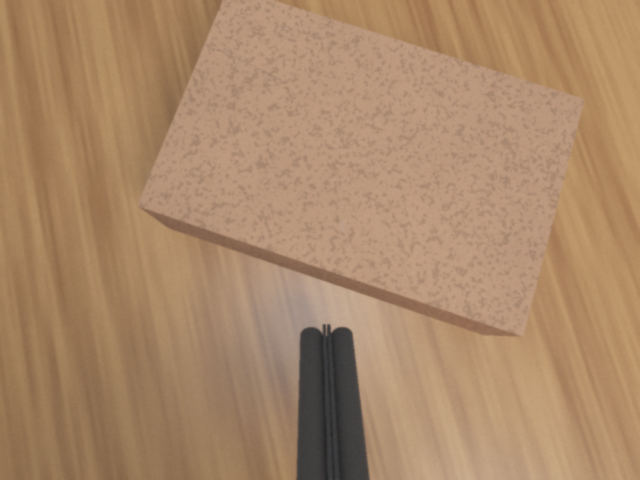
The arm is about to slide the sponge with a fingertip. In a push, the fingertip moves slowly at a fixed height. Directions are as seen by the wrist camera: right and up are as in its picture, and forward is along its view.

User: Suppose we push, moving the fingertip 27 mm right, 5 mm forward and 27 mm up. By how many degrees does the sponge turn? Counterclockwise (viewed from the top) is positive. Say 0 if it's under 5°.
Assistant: 24

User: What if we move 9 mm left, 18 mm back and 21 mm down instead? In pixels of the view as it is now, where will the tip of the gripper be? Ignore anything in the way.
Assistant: (284, 476)

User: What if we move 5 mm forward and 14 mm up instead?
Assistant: (325, 301)

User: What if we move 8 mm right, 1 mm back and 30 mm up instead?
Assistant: (357, 238)

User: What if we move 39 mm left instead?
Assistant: (168, 359)

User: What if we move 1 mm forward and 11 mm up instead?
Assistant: (325, 313)
